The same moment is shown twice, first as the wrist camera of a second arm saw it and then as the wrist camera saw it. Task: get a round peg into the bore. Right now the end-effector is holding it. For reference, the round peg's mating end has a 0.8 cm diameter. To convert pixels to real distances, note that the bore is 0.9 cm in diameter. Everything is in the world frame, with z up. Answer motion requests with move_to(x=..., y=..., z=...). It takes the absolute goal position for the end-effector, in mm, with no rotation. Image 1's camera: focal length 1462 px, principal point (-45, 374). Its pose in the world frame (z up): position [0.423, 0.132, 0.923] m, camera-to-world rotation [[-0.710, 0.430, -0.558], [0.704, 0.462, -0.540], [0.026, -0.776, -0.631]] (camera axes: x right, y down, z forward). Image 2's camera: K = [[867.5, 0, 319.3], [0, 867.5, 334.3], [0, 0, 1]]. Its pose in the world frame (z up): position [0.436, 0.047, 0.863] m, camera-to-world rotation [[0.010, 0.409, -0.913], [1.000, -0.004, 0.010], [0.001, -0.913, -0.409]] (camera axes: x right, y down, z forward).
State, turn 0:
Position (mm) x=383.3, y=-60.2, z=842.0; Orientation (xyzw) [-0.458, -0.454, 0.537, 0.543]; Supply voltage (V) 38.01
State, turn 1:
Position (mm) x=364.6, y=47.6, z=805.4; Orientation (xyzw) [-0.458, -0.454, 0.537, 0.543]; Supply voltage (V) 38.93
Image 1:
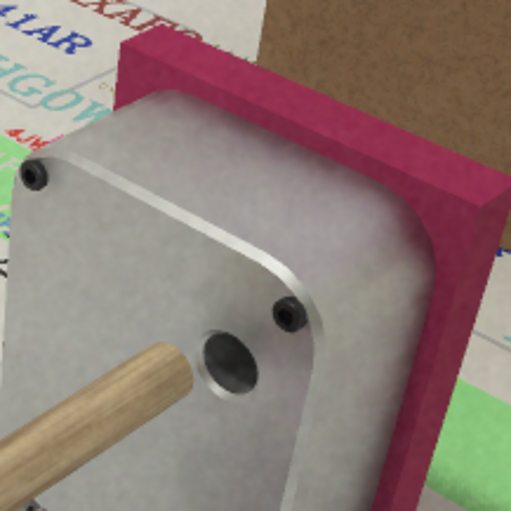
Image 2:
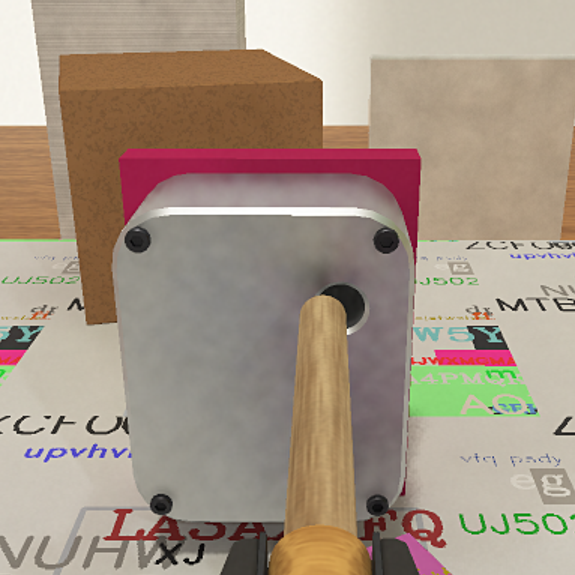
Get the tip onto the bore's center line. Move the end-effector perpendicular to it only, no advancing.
move_to(x=364.7, y=50.8, z=803.5)
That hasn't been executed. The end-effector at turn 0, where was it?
x=383.3, y=-60.2, z=842.0
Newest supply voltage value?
38.93 V
